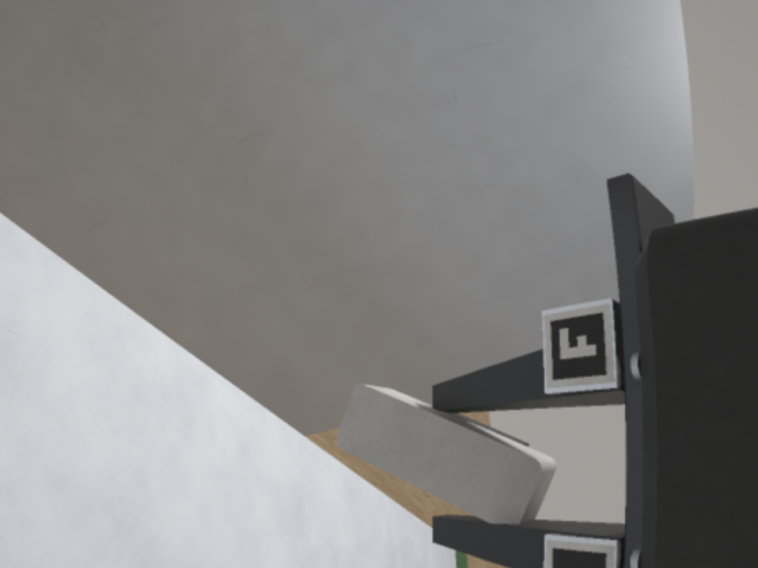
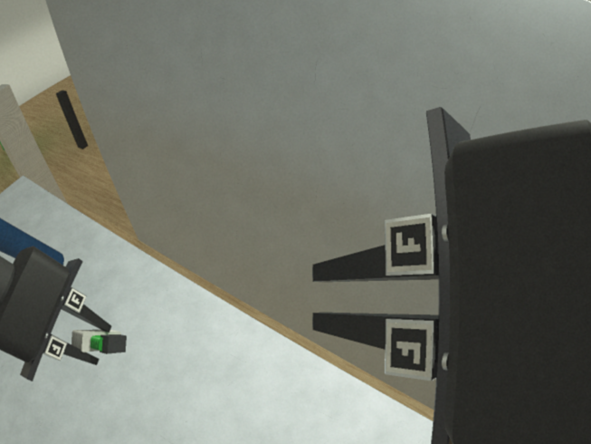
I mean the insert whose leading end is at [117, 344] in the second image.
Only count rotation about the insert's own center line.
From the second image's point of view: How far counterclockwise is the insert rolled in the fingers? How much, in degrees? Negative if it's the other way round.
23

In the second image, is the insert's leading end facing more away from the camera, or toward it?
toward

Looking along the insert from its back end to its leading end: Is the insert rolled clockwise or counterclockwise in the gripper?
clockwise
